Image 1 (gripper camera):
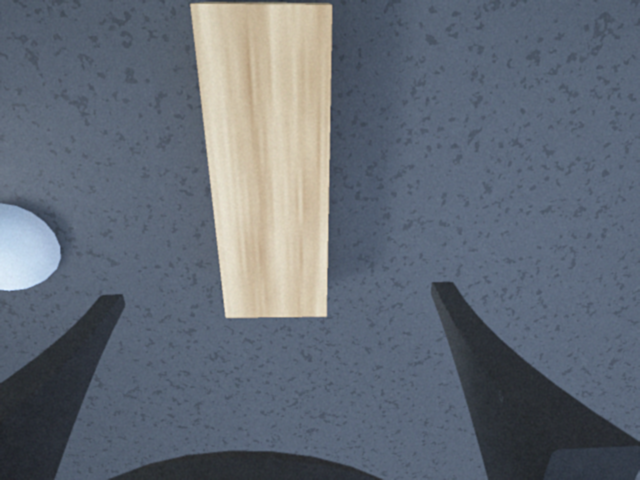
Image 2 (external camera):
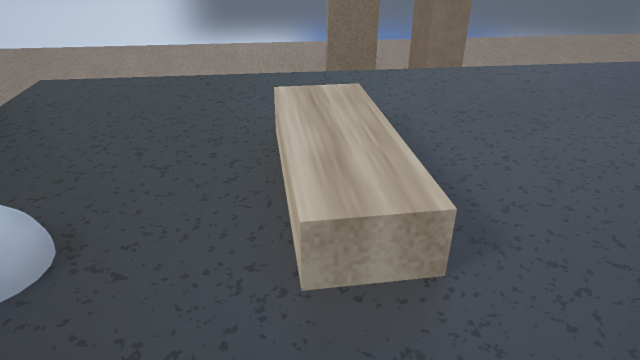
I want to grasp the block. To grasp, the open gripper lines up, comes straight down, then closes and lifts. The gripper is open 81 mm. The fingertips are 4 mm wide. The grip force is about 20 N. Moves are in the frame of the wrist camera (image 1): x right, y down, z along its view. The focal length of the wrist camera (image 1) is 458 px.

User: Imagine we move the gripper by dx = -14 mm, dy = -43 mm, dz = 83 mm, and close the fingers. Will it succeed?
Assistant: Yes.
